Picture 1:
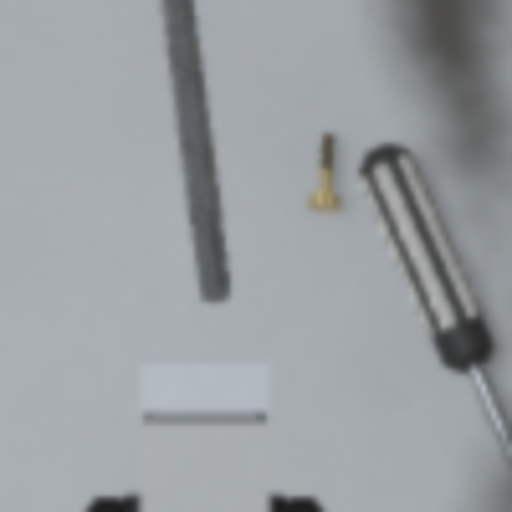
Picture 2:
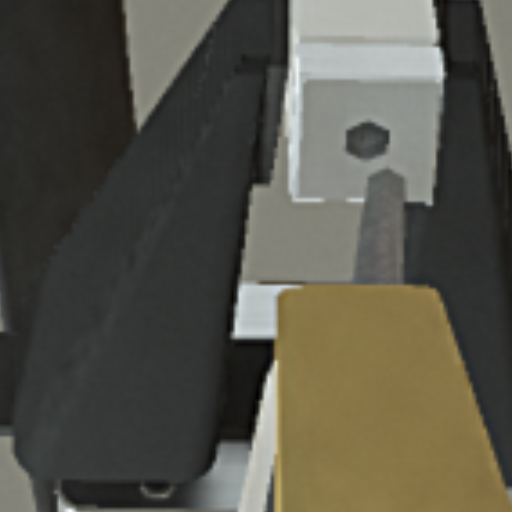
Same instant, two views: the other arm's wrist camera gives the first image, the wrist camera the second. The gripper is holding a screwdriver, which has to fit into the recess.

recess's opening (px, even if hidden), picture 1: (204, 369)
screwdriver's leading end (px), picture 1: (216, 296)
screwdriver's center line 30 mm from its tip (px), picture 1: (186, 71)
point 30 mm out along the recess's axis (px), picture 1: (204, 98)
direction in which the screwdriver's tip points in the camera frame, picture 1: [0.11, 0.91, -0.39]
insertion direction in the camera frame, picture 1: [0.00, 1.00, -0.09]
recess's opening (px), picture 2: (367, 141)
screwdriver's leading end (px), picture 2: (386, 187)
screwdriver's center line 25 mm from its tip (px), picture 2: (378, 267)
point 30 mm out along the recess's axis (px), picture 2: (388, 335)
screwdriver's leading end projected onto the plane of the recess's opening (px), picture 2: (380, 139)
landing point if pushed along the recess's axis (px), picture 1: (216, 369)
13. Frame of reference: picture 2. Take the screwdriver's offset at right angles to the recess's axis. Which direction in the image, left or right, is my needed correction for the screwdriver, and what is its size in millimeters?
Left, 1.3 mm
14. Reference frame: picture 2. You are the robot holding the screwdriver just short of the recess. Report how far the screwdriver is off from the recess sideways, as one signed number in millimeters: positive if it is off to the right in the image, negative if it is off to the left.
+1.3 mm
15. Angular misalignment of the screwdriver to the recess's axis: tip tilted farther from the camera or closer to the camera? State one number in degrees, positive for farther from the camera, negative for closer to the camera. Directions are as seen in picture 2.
+19
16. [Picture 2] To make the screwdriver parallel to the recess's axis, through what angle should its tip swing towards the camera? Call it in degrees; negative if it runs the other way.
+19
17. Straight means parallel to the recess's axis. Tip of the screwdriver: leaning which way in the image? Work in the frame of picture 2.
Right
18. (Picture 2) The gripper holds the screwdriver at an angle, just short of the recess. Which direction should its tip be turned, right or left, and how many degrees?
Left, 3 degrees
